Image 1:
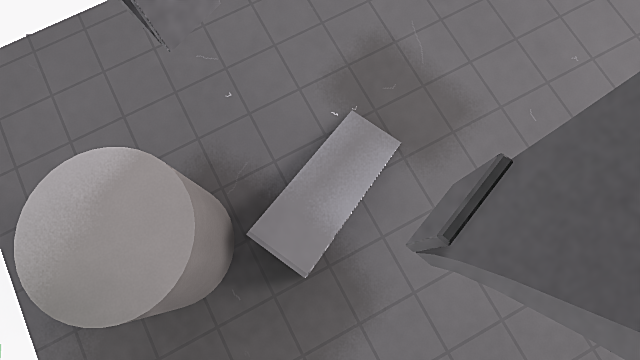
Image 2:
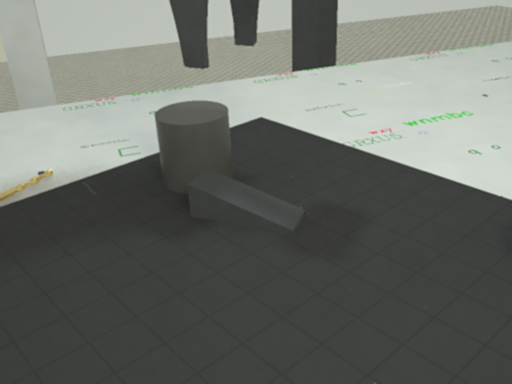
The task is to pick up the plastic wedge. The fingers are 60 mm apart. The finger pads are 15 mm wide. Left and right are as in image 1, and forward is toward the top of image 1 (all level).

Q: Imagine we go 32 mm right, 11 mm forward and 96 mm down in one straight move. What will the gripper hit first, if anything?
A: Nothing
